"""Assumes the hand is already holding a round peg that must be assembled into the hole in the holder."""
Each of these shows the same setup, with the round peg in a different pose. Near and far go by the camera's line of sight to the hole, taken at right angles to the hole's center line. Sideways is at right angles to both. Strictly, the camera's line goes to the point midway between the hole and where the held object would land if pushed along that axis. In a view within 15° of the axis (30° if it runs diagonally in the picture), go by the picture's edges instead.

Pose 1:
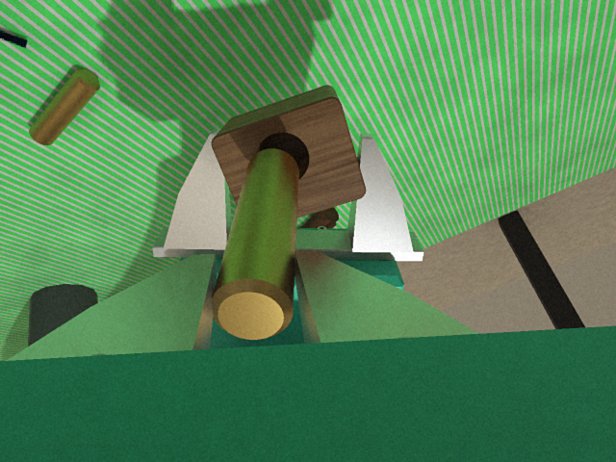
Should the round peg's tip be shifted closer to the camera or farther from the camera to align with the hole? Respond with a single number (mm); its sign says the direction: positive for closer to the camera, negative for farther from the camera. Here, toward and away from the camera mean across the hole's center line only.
2.3
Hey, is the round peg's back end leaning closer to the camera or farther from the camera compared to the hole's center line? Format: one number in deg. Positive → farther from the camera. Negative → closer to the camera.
9
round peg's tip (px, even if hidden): [273, 170]

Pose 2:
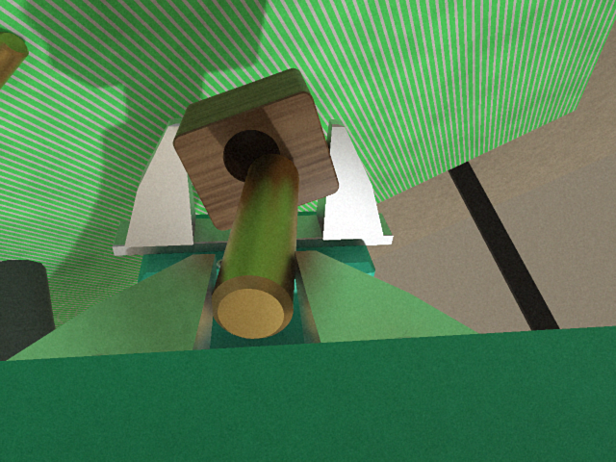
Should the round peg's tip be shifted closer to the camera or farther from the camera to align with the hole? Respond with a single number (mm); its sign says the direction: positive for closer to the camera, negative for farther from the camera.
7.1
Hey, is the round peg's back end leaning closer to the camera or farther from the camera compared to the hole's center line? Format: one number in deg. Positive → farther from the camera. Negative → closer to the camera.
0
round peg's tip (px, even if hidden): [273, 175]

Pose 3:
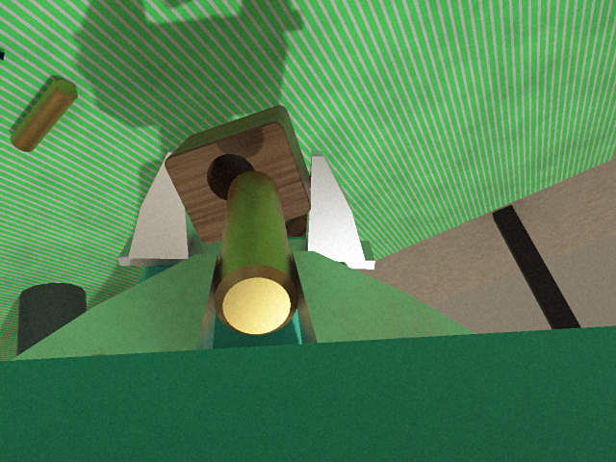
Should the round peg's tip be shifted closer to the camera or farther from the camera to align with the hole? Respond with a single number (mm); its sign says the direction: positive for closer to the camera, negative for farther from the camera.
-4.4
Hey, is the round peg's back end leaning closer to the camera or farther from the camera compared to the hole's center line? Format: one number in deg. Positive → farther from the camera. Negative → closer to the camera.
-3
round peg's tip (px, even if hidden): [253, 193]

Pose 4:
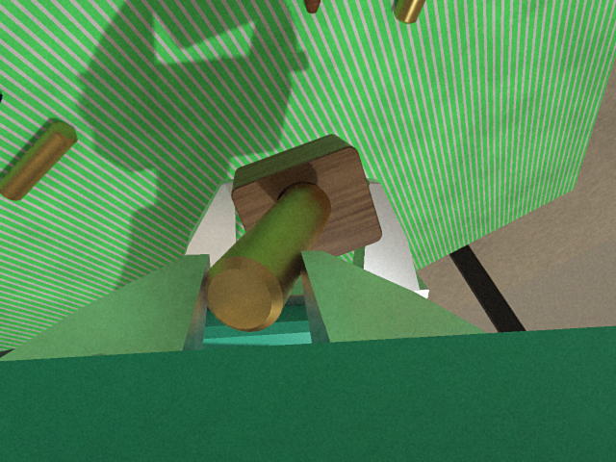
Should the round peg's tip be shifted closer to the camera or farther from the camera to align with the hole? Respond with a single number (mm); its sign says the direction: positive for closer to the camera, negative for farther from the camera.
-1.1
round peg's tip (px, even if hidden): [307, 206]

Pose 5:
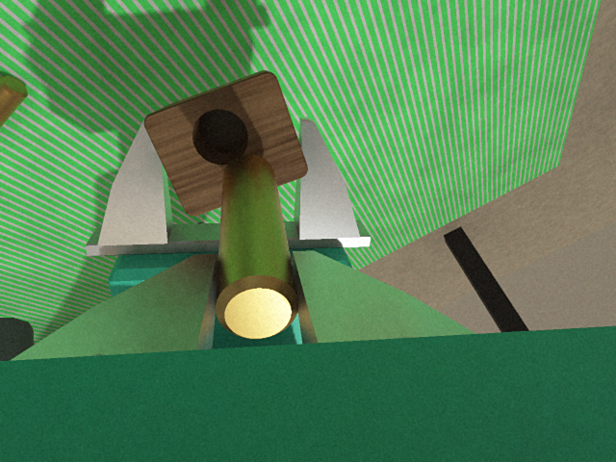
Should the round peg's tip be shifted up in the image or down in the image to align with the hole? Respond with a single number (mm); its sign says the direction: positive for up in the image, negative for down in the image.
12.5
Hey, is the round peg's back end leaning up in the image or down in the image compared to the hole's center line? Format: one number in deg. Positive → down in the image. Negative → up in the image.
11
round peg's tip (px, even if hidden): [249, 176]

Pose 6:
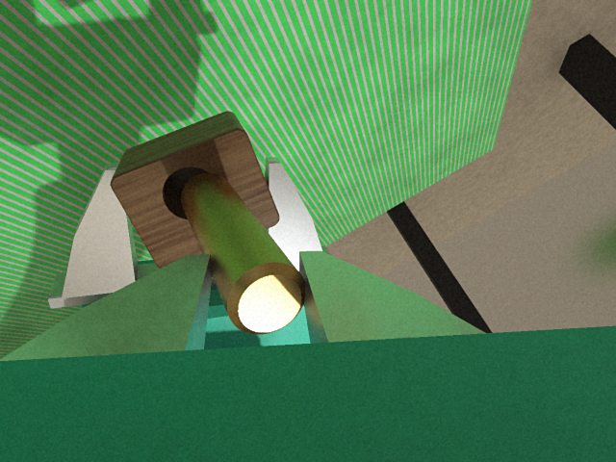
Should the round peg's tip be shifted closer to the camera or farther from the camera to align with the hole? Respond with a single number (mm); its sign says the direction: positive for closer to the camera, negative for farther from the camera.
0.3
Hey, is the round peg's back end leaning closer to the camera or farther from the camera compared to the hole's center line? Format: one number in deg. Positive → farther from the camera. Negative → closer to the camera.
0
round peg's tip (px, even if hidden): [206, 196]

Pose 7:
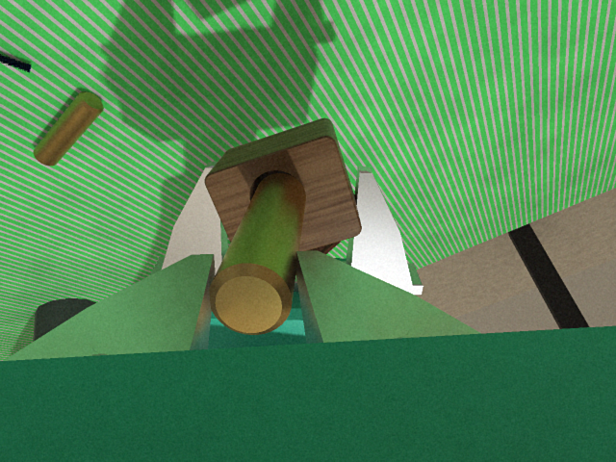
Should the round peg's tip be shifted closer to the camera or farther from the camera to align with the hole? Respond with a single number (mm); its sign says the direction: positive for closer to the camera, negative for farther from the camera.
-0.9
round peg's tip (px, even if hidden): [281, 195]

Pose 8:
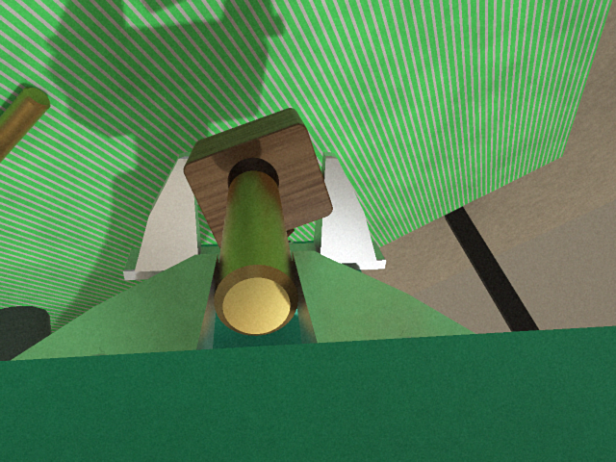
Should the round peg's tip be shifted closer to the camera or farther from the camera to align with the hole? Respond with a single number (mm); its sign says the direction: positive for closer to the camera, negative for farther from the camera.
0.0
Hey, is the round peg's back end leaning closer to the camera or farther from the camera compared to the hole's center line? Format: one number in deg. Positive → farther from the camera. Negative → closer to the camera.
0
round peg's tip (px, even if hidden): [253, 193]
